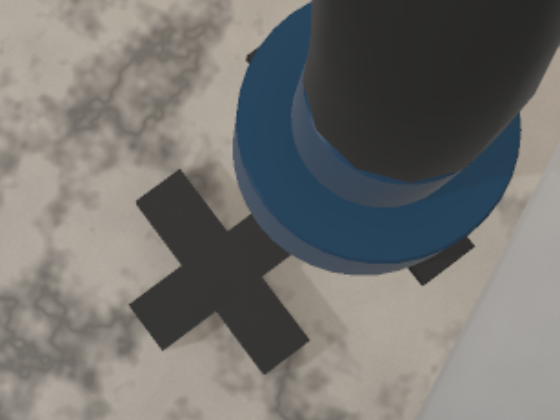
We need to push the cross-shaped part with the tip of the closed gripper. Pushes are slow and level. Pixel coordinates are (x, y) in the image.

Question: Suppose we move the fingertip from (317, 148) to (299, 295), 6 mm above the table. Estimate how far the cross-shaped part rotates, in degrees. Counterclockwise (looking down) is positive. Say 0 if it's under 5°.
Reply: -31
